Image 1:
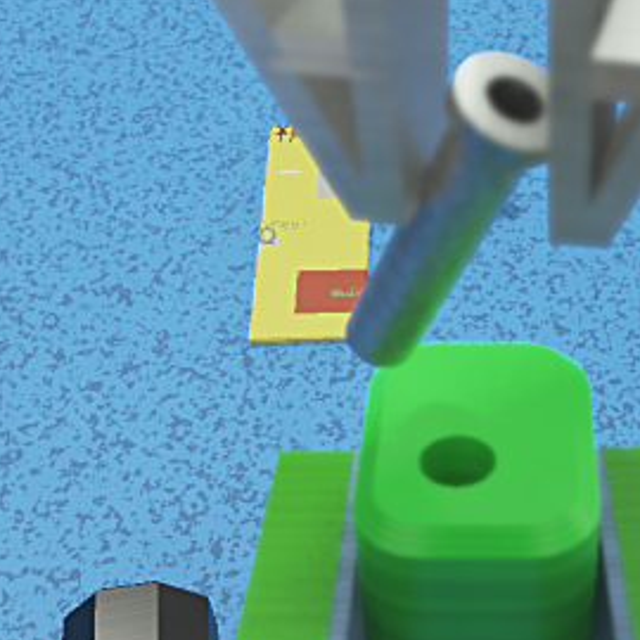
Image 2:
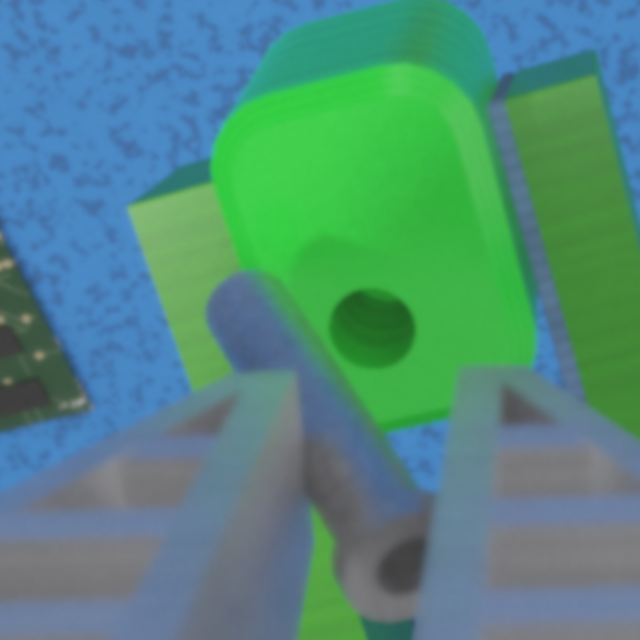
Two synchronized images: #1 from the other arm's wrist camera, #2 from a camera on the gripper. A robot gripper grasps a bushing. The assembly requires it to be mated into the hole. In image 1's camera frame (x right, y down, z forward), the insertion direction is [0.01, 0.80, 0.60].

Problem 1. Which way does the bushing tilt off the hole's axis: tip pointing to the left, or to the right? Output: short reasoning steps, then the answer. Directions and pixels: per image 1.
Tip at [380, 337]
20 mm back along its center line: [465, 186]
If it were straight, that would be at [364, 114]
The difference has a component of 97.1 px to the right
At about 14.07 px/mm, that's 97.1 / 14.07 = 6.9 mm
Its tail end leans asin(6.9 / 20) = 20° that way, so its tip points to the left
So: Left
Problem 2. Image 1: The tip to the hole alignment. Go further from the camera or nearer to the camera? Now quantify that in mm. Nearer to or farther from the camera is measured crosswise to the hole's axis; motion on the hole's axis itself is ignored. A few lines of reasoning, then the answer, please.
Image 1: tip at [380, 337], hole at [457, 460]
Image 2: tip at [247, 308], hole at [372, 329]
Let g be the gap along the axis, d the offset away from image 1's camera, and s the offset to the right in image 1
s ≈ -5.8 mm
In image 1 it looks 10.3 mm out along the axis: 0.75 g + 0.66 d + 0.02 s = 10.3
In image 2 it looks 0.6 mm out along the axis: 0.38 g - 0.77 d - 0.51 s = 0.6
Solving: g = 7.8 mm, d = 6.9 mm
So: 6.9 mm nearer
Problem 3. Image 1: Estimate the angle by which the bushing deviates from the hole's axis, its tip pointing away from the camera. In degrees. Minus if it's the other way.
21
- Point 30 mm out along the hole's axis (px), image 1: [447, 127]
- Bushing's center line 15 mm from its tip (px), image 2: [324, 430]
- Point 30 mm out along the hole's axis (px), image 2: [328, 519]
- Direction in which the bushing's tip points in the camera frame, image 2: [-0.42, -0.60, 0.68]
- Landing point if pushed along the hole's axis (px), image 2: [263, 269]
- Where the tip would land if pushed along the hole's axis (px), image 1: [385, 410]
